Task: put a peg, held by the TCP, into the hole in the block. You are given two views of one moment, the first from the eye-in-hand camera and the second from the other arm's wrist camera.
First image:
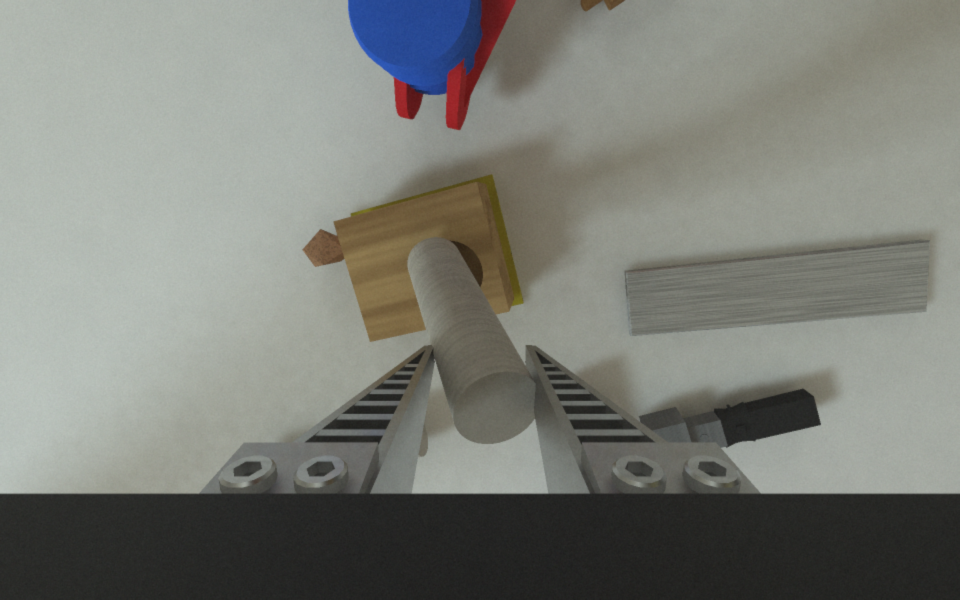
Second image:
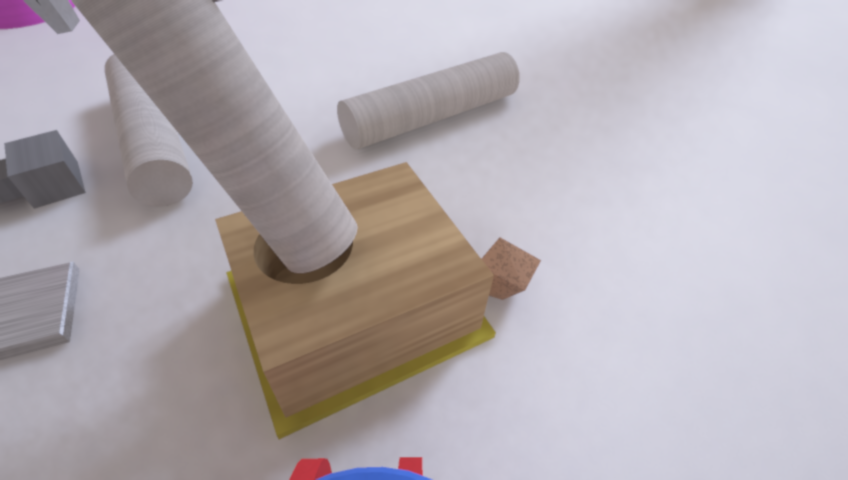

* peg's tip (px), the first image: (434, 262)
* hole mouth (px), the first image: (449, 274)
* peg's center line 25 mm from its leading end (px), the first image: (447, 292)
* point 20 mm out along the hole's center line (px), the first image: (437, 283)
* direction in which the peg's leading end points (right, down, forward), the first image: [-0.25, -0.45, 0.85]
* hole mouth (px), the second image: (303, 244)
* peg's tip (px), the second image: (321, 243)
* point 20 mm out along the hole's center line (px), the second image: (290, 187)
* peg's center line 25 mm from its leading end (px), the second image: (262, 161)
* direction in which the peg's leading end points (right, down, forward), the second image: [0.40, 0.73, 0.56]
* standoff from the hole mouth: 5 mm
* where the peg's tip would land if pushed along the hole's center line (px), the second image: (323, 255)
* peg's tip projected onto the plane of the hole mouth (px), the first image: (437, 261)
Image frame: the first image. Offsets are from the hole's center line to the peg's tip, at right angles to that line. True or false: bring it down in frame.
True
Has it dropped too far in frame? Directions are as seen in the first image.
No
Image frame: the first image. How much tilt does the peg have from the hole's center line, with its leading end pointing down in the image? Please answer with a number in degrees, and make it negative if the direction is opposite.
-15
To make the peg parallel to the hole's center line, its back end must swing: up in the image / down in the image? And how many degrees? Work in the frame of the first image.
15° up
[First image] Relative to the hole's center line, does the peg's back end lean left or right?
right
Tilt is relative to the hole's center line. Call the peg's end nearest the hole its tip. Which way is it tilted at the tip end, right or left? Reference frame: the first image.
left
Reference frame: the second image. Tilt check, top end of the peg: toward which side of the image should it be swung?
Right
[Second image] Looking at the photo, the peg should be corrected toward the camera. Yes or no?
No
